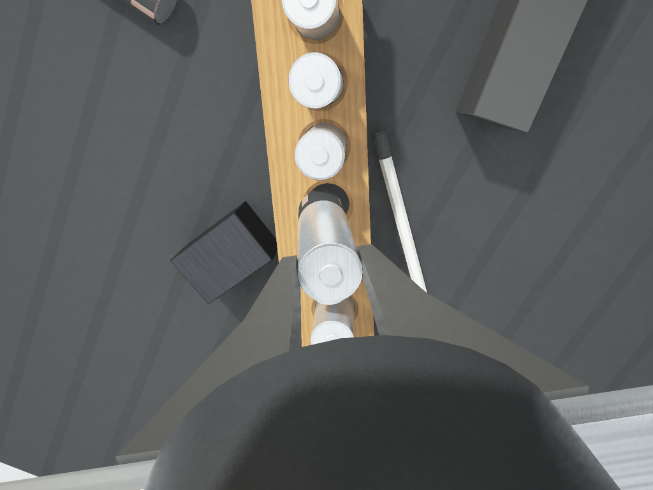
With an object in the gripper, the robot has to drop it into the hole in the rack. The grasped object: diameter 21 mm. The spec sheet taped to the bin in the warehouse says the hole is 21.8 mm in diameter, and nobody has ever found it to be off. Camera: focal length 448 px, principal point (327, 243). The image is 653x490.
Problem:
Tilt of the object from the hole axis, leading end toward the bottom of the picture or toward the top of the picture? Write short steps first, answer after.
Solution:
Leading end at (321, 211)
50 mm back along its center line: (327, 250)
If it were straight, that would be at (312, 246)
The difference has a component of 4.8 px toward the bottom of the picture
At about 2.62 px/mm, that's 4.8 / 2.62 = 1.8 mm
Its tail end leans asin(1.8 / 50) = 2° that way, so its leading end points toward the top of the picture
Final answer: Up
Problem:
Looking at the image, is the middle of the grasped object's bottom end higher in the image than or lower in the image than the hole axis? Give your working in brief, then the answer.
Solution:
Leading end at (321, 211), hole at (327, 205)
Gap along the axis ≈ 19.6 mm
Pushed straight in, it lands at (323, 201)
Its miss has a component of 3.7 px toward the top of the picture
Scale that way ≈ 1.93 px/mm
Offset = 3.7 / 1.93 = 1.9 mm
Final answer: Higher
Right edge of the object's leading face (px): (343, 210)
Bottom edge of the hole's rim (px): (327, 225)
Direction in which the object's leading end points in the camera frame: [-0.05, -0.35, 0.93]
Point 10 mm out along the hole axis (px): (326, 210)
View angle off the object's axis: 17 degrees
